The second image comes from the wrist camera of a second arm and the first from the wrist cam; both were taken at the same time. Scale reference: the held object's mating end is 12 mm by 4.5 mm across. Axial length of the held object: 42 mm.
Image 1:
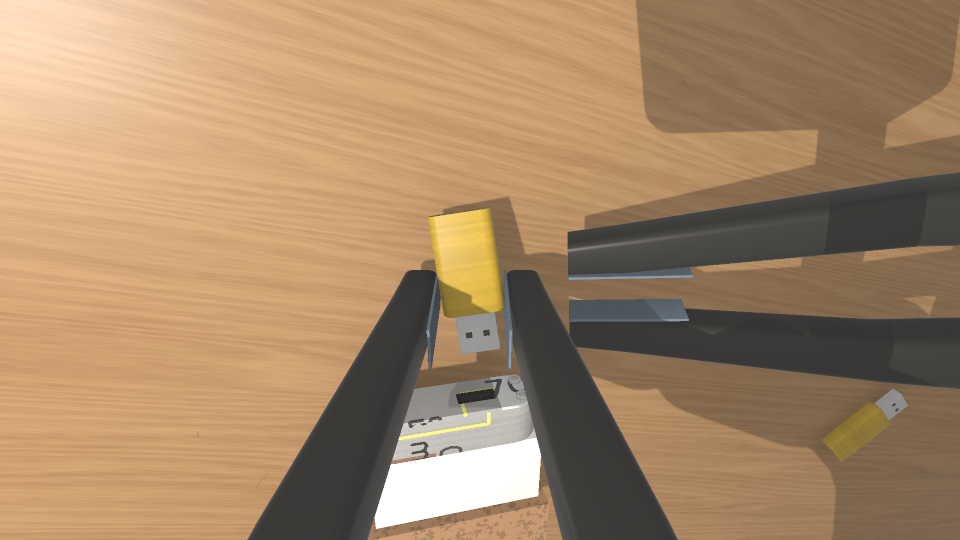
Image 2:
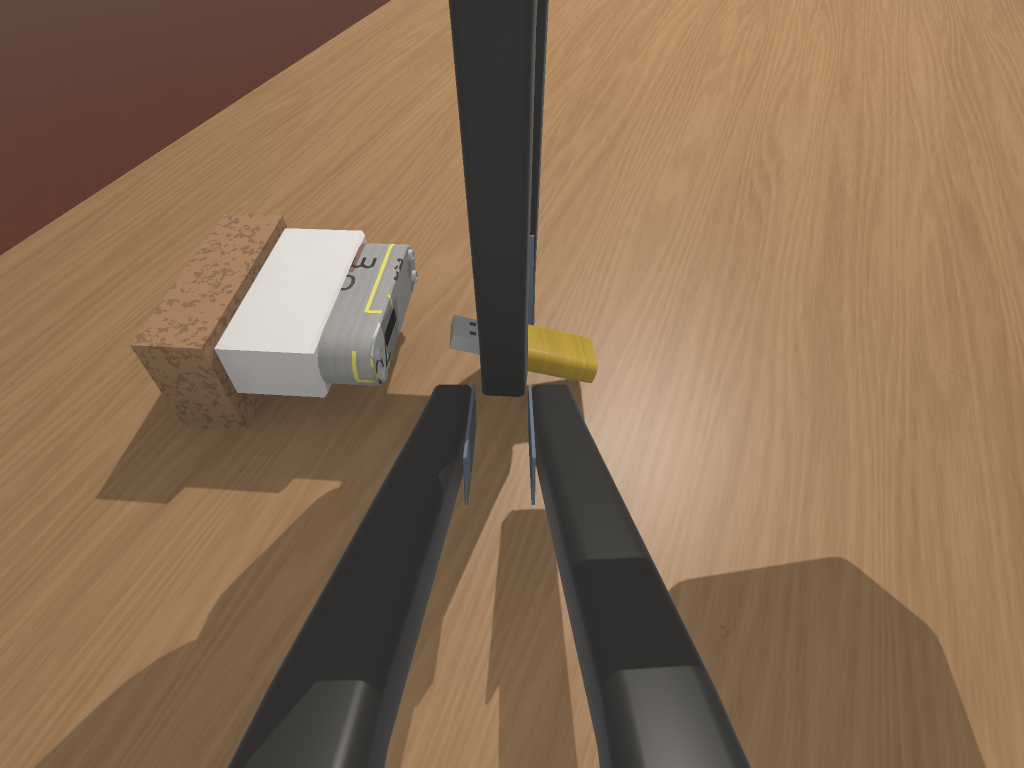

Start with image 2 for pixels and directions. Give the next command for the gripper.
Swing the held object's back end 9 degrees up in the image and 16 degrees toward the camera, pivoting on its tip. Turn it 13 degrees counterclockwise, as seen from its back end. Move the held object 1.5 mm away from the camera. Then slide it straight in.
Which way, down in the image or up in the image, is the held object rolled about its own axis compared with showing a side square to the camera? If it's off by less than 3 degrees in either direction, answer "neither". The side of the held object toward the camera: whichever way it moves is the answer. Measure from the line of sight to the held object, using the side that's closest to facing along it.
Down
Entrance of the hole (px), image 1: (476, 396)
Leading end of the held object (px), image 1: (480, 349)
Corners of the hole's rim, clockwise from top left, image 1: (455, 394), (493, 388), (497, 398), (458, 404)
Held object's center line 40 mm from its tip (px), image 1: (460, 219)
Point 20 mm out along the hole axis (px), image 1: (475, 344)
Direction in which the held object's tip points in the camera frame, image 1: [0.15, 0.97, 0.17]
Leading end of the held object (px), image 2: (451, 331)
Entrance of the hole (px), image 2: (390, 327)
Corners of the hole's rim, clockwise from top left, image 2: (393, 306), (396, 319), (387, 348), (384, 335)
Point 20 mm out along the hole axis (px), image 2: (458, 330)
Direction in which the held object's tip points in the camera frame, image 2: [-0.96, -0.19, -0.20]
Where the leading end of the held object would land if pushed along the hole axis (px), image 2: (389, 328)
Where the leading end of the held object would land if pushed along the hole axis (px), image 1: (480, 396)
